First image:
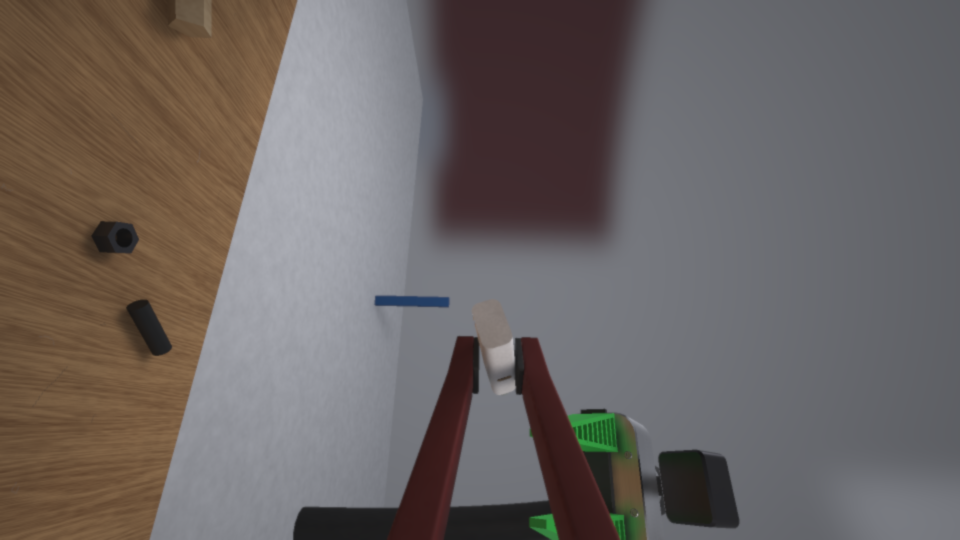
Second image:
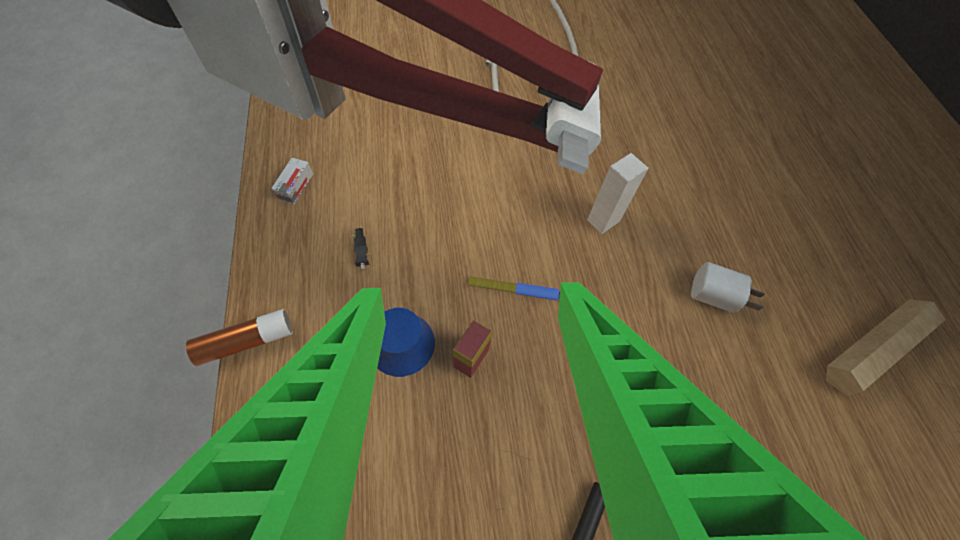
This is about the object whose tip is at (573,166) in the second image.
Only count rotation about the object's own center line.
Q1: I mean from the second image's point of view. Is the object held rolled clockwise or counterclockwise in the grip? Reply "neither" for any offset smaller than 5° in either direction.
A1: Clockwise
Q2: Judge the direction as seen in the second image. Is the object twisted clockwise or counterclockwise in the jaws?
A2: Clockwise
